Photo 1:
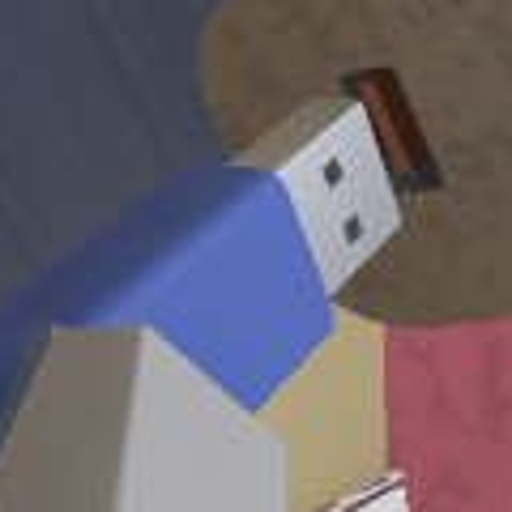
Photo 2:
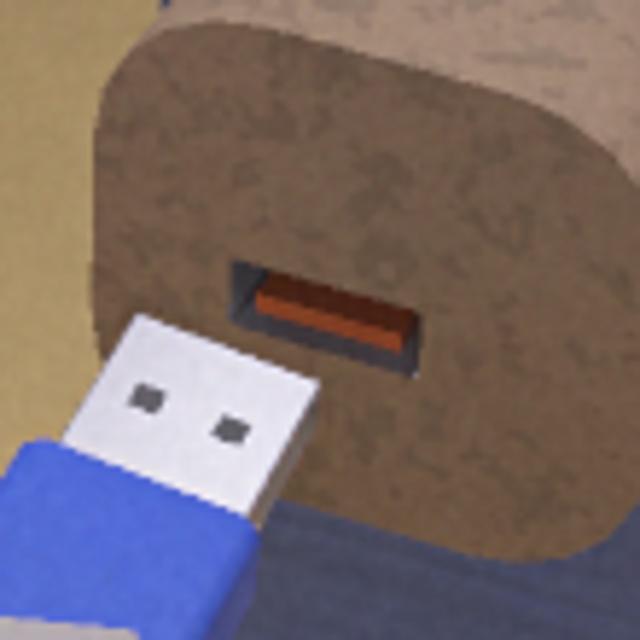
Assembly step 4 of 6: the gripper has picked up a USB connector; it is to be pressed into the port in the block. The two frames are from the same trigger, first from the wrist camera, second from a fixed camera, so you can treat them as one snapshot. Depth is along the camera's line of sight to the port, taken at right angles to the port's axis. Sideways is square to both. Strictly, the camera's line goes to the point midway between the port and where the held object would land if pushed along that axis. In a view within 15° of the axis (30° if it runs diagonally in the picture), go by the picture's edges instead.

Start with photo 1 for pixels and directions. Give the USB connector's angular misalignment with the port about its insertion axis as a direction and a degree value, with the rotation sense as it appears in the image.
clockwise 7 deg
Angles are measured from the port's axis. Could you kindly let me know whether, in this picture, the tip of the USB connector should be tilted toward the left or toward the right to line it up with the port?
The tip should be tilted toward the left.
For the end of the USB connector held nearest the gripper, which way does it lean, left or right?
left
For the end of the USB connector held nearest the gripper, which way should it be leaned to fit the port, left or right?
right
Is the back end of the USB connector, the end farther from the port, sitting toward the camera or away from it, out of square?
Away from it
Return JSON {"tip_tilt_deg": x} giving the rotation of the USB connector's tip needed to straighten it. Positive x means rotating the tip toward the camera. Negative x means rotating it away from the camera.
{"tip_tilt_deg": -9}
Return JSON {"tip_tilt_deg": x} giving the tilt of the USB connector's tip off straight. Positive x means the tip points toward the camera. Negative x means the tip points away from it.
{"tip_tilt_deg": 9}
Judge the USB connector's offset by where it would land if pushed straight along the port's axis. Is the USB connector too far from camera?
No
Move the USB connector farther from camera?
Yes
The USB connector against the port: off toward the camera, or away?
toward the camera
